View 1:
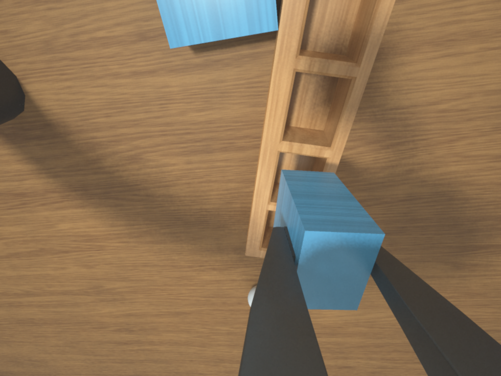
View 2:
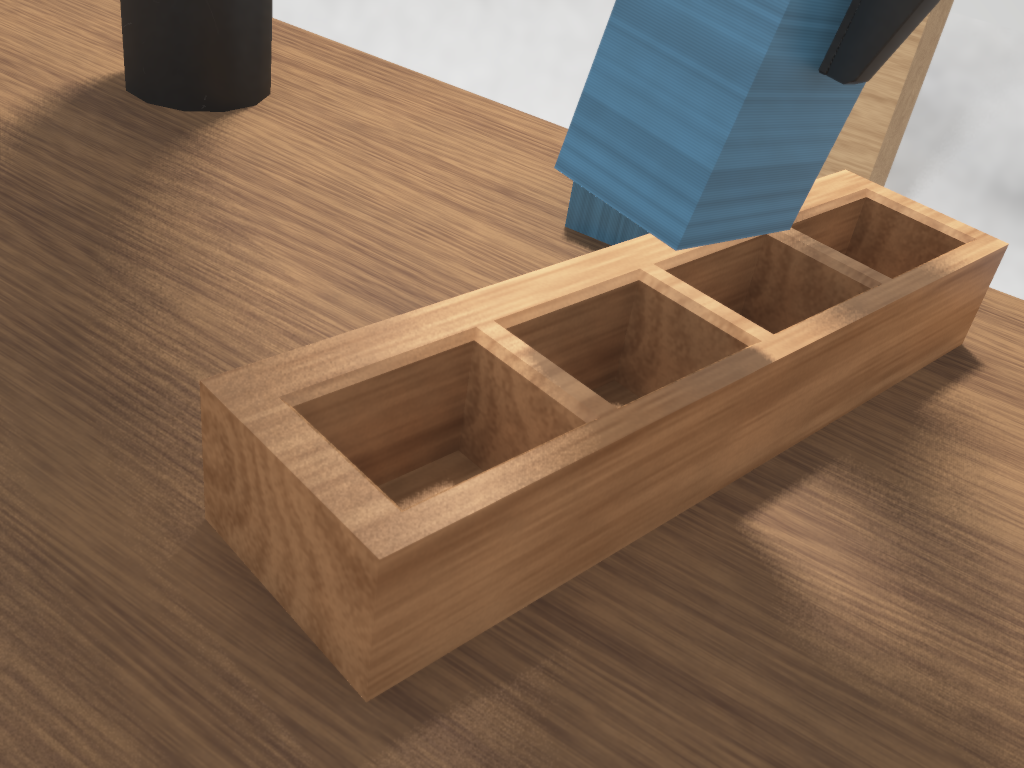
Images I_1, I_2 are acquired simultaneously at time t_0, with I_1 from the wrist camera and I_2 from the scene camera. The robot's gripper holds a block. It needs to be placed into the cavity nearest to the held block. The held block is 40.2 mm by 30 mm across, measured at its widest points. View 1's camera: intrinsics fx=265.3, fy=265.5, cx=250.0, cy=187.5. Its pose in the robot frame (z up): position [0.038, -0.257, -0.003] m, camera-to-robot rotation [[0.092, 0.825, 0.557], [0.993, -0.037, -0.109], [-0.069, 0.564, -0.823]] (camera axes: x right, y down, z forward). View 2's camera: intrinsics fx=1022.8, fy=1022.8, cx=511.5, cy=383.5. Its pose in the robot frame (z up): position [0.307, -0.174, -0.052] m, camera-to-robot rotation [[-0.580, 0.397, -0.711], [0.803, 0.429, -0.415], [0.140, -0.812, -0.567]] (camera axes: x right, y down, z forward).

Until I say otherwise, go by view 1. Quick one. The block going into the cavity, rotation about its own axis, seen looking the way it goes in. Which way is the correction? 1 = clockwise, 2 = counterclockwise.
1
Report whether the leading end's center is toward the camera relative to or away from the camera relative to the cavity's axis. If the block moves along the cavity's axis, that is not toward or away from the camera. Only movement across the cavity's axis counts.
Toward
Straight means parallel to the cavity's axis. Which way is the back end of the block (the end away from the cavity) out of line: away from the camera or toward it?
Toward it
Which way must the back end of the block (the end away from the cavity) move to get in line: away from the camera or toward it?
Away from the camera
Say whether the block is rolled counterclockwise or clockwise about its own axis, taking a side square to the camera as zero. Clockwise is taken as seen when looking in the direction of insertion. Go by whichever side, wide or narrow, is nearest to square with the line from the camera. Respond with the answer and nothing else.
Clockwise
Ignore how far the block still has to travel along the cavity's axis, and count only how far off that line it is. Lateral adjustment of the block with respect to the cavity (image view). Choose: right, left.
Left
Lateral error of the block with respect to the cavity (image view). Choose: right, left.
Right
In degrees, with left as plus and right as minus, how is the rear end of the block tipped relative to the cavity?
-7.9°
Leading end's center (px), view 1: [301, 202]
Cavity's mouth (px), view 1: [297, 182]
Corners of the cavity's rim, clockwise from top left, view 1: [280, 153], [327, 159], [312, 208], [270, 203]
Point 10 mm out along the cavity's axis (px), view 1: [298, 191]
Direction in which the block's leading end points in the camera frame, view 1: [-0.04, -0.44, 0.90]
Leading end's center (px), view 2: [676, 200]
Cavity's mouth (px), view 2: [630, 331]
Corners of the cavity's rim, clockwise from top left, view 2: [505, 322], [640, 273], [750, 339], [618, 401]
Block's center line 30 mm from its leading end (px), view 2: [743, 47]
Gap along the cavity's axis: 28.1 mm
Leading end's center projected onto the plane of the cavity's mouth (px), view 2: [644, 324]
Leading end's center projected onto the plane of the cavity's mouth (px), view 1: [298, 177]
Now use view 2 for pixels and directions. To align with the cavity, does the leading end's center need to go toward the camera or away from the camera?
Toward
